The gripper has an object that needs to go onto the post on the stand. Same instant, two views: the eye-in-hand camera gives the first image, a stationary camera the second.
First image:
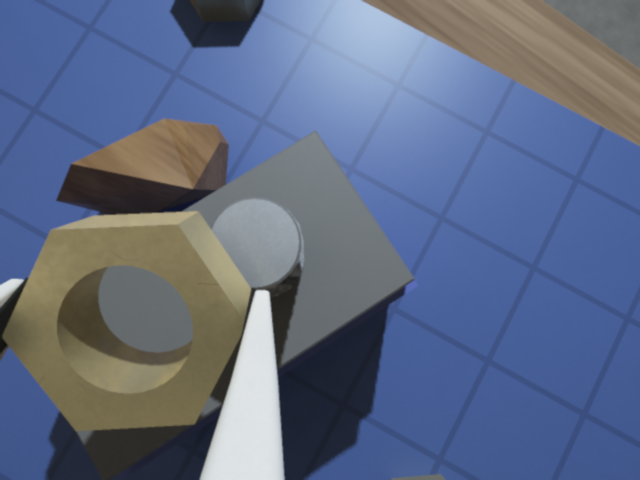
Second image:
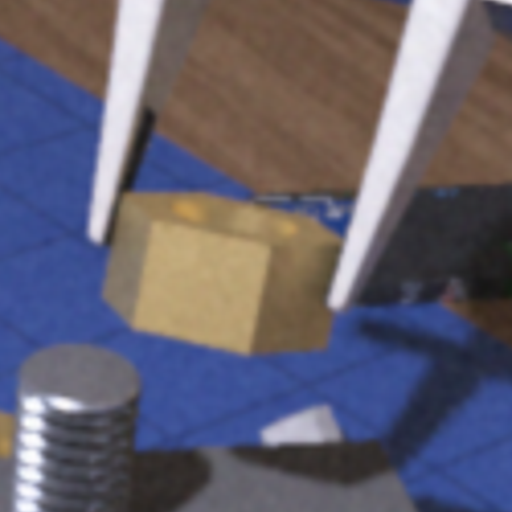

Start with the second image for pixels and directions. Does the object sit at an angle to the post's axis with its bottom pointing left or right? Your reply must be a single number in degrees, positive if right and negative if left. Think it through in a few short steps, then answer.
Bottom at (213, 324)
20 mm back along its center line: (233, 220)
If it were straight, that would be at (226, 230)
The difference has a component of 7.0 px right
At about 5.38 px/mm, that's 7.0 / 5.38 = 1.3 mm
Its upper end leans asin(1.3 / 20) = 4° that way, so its bottom points left
So: -4
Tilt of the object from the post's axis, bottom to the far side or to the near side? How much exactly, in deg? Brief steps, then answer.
If it were straight, the object would be seen about 60° from end-on
It's seen about 78° from end-on
Its upper end leans 78 - 60 = 18° to the far side, so its bottom points to the near side
So: near side, 18 deg
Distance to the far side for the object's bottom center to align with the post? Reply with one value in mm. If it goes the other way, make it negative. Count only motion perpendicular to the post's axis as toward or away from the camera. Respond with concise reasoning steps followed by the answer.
Bottom at (213, 324), post at (81, 373)
Gap along the axis ≈ 9.3 mm
Pushed straight on, it lands at (207, 366)
Its miss has a component of 21.8 px to the far side
Scale that way ≈ 2.74 px/mm
Offset = 21.8 / 2.74 = 8.0 mm
So: -8.0
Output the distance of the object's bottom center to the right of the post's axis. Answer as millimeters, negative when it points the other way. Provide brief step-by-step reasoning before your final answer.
Bottom at (213, 324), post at (81, 373)
Gap along the axis ≈ 9.3 mm
Pushed straight on, it lands at (207, 366)
Its miss has a component of 124.4 px right
Scale that way ≈ 5.25 px/mm
Offset = 124.4 / 5.25 = 23.7 mm
So: 23.7
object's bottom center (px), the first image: (154, 299)
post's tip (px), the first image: (254, 242)
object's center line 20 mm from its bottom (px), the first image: (126, 330)
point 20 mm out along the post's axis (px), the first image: (244, 229)
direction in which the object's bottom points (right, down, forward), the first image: [-0.04, -0.17, 0.98]
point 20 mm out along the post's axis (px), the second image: (90, 281)
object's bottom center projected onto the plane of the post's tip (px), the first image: (166, 301)
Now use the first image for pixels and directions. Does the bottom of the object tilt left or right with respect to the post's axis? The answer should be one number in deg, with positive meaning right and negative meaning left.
-1
